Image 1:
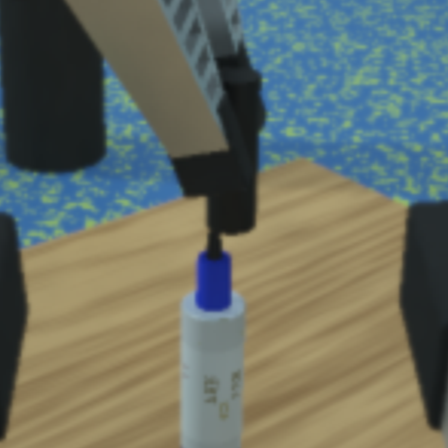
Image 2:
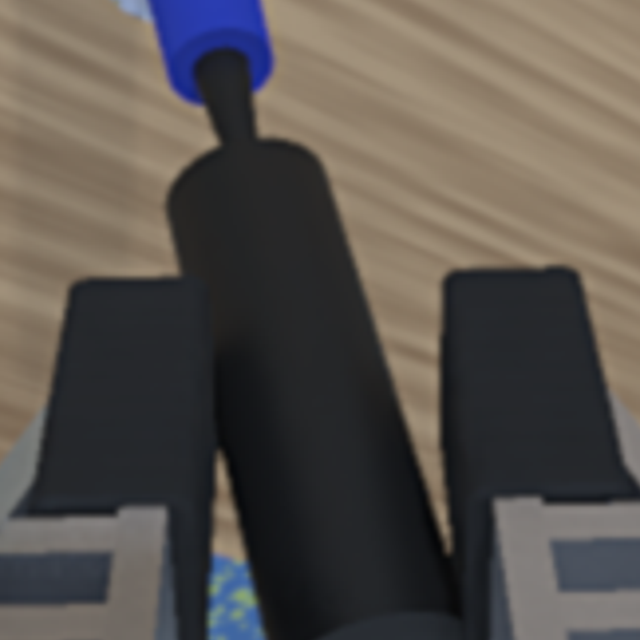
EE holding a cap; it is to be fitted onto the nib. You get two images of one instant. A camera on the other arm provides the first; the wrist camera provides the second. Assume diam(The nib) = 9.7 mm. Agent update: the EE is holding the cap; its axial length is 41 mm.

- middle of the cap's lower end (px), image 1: (230, 224)
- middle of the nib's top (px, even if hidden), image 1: (214, 224)
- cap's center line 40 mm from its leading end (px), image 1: (235, 77)
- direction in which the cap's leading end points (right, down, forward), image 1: [-0.02, 0.95, 0.30]
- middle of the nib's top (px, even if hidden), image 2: (241, 153)
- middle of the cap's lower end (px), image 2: (246, 192)
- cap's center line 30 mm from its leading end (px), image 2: (336, 521)
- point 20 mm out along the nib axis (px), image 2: (292, 361)
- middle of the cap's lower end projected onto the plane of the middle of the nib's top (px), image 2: (245, 189)
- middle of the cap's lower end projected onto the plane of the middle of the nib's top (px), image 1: (230, 226)

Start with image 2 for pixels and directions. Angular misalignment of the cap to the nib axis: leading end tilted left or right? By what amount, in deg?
left, 1 deg

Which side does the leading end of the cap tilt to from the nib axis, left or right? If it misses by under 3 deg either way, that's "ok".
ok

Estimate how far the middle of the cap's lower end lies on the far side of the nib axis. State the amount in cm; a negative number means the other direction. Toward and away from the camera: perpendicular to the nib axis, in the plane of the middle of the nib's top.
0.42

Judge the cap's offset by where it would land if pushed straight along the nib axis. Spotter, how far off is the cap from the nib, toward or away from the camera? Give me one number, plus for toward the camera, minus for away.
-4.2 mm

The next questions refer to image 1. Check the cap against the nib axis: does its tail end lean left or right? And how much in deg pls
0 deg

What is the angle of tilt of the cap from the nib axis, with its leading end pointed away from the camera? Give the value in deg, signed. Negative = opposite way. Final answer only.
-1
